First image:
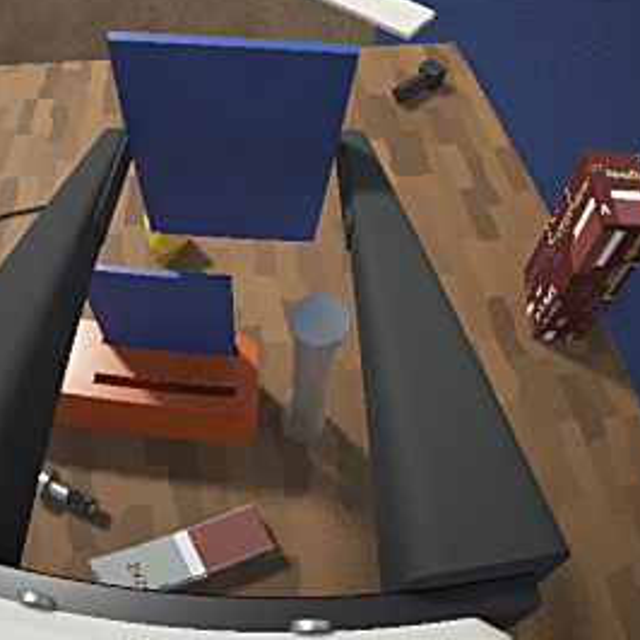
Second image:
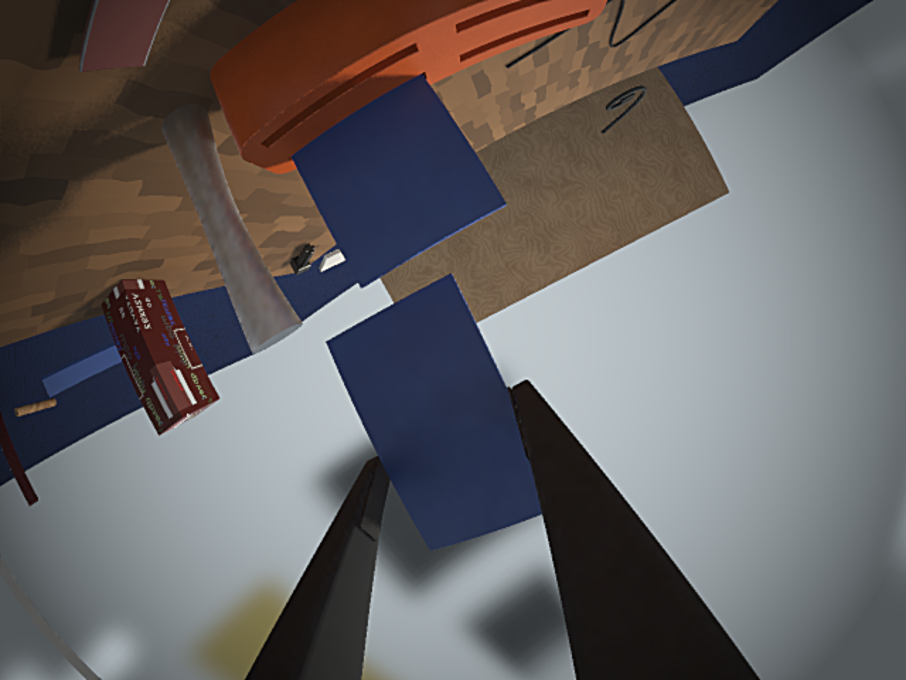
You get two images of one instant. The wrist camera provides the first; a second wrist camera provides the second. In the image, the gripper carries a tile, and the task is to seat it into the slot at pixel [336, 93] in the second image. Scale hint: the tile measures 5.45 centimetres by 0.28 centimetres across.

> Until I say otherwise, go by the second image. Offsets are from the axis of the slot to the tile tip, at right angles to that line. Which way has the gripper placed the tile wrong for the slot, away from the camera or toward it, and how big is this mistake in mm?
Away from the camera, 34 mm.
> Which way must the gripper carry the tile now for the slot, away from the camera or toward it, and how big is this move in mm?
Toward the camera, 34 mm.
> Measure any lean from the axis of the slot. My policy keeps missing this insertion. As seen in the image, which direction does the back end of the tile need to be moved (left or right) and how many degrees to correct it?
Right, 4 degrees
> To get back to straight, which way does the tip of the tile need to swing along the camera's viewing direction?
Toward the camera
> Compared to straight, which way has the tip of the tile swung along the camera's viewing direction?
Away from the camera
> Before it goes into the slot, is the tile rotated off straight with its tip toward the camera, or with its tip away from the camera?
It's rotated with its tip away from the camera.
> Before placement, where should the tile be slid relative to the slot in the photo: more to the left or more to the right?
It should be slid more to the right.
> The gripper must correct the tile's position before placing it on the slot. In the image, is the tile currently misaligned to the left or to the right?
To the left
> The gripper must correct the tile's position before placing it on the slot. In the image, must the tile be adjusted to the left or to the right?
To the right
